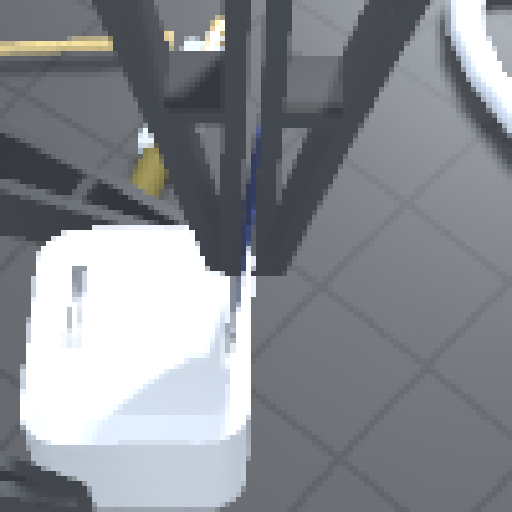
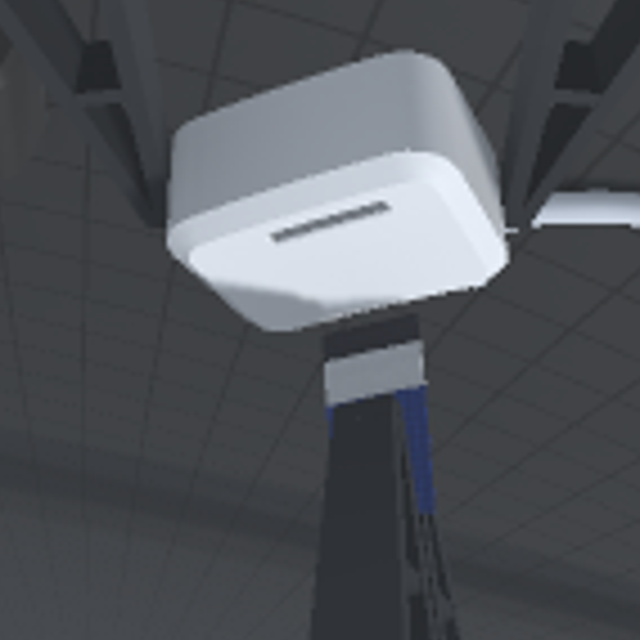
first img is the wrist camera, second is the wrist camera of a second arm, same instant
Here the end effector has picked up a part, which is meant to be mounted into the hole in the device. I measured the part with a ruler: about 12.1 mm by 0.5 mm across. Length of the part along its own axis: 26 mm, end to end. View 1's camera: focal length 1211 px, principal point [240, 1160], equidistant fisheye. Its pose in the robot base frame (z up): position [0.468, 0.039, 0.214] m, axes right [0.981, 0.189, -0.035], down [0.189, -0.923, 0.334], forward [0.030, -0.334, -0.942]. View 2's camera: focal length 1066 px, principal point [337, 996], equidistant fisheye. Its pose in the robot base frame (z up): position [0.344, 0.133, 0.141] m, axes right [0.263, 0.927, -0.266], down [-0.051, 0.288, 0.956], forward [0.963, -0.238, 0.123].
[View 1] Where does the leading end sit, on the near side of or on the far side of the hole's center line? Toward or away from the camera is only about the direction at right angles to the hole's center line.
Near side
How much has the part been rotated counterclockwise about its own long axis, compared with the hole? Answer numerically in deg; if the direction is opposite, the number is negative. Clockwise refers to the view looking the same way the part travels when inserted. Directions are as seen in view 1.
-1
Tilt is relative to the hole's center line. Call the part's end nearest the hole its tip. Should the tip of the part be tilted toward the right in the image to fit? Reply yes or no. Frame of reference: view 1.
yes
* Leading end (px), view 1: [231, 315]
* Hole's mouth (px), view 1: [74, 305]
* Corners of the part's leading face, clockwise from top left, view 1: [231, 276], [235, 276], [231, 355], [227, 355]
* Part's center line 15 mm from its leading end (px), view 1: [244, 233]
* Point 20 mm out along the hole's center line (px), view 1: [56, 196]
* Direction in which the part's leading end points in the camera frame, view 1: [-0.09, -0.04, 0.99]
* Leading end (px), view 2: [369, 324]
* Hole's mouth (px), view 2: [327, 223]
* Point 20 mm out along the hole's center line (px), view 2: [331, 374]
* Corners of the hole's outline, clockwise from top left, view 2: [267, 236], [383, 202], [389, 211], [274, 244]
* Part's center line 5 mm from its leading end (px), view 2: [372, 359]
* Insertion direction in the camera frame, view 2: [-0.02, -1.00, -0.05]
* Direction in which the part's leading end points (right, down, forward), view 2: [-0.06, -0.99, -0.11]
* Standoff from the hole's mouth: 2.2 mm
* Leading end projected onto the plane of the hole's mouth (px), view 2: [369, 310]
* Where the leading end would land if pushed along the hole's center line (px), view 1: [231, 325]
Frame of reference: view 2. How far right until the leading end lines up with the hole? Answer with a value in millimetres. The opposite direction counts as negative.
-4.2
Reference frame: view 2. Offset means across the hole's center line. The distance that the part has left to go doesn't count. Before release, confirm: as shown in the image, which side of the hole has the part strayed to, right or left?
Right
